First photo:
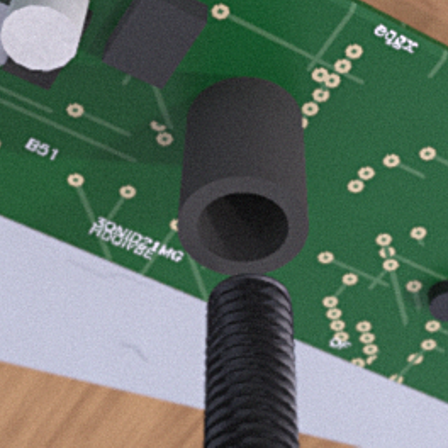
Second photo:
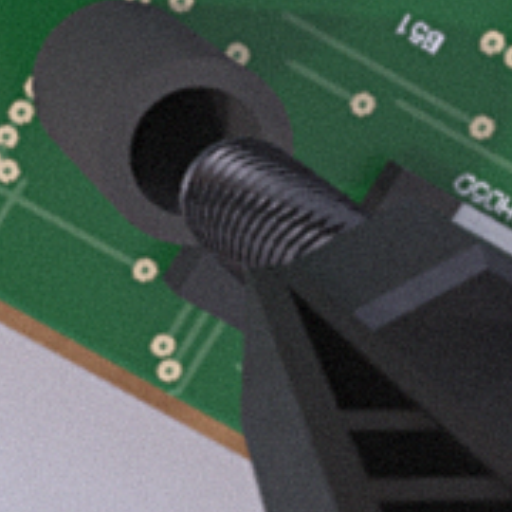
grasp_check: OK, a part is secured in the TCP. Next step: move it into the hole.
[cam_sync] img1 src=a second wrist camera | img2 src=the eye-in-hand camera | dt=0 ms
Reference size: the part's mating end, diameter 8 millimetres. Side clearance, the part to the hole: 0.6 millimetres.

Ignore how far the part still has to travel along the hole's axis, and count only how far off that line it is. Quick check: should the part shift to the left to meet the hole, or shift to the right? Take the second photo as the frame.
It should shift to the right.
